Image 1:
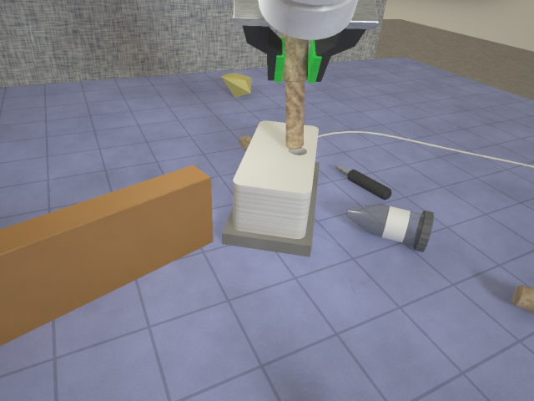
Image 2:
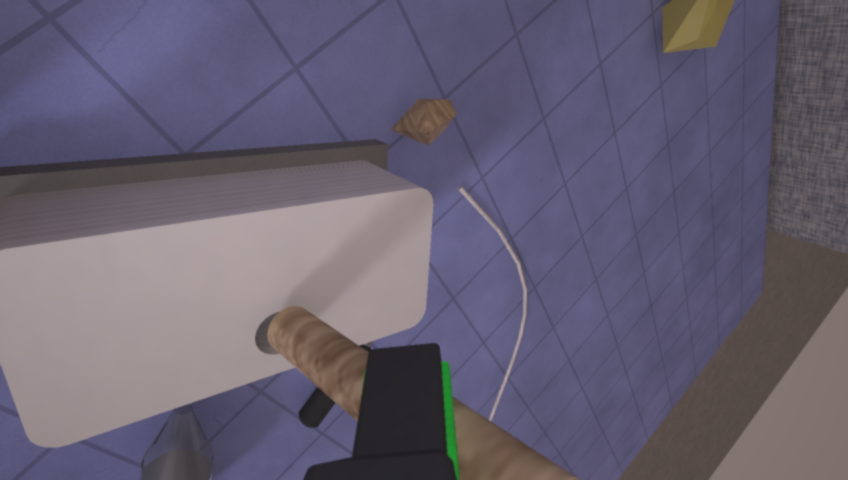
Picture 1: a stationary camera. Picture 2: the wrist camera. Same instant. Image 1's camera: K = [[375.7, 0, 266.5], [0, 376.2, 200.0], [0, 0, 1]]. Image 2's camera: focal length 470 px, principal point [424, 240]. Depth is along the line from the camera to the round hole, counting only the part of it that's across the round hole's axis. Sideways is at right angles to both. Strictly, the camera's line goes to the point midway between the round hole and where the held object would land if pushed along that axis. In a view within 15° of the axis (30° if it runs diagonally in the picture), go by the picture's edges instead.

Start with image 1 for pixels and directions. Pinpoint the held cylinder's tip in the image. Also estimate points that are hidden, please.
[294, 146]
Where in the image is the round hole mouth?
[297, 150]
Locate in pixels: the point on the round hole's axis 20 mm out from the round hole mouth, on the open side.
[300, 127]
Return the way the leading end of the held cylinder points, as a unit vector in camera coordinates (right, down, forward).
[0.03, 0.90, 0.44]
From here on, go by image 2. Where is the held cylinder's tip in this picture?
[288, 326]
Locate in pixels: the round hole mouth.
[280, 333]
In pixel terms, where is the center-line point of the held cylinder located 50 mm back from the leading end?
[392, 407]
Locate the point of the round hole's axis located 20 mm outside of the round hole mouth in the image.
[305, 369]
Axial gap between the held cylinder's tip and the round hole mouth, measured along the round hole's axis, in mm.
2.4 mm
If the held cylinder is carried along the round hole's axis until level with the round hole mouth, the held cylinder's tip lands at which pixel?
[285, 323]
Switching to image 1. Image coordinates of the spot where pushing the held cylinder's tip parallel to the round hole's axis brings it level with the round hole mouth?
[294, 149]
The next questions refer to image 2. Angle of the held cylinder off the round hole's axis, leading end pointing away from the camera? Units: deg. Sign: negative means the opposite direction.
+2
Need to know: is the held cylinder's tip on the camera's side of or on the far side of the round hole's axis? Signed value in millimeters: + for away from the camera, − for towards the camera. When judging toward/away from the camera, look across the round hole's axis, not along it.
-1.9
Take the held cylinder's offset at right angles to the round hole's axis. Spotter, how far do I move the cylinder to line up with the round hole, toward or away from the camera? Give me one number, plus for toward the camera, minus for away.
-1.9 mm
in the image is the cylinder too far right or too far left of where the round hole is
too far right
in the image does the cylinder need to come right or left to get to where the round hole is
left
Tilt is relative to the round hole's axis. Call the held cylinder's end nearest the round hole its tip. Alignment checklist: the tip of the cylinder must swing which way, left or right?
right
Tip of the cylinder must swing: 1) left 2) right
2
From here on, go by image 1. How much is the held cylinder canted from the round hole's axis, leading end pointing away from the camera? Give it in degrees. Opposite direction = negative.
-7
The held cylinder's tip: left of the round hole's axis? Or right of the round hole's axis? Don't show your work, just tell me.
Left
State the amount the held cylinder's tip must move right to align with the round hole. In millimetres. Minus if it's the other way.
+2.9
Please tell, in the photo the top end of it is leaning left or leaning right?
left
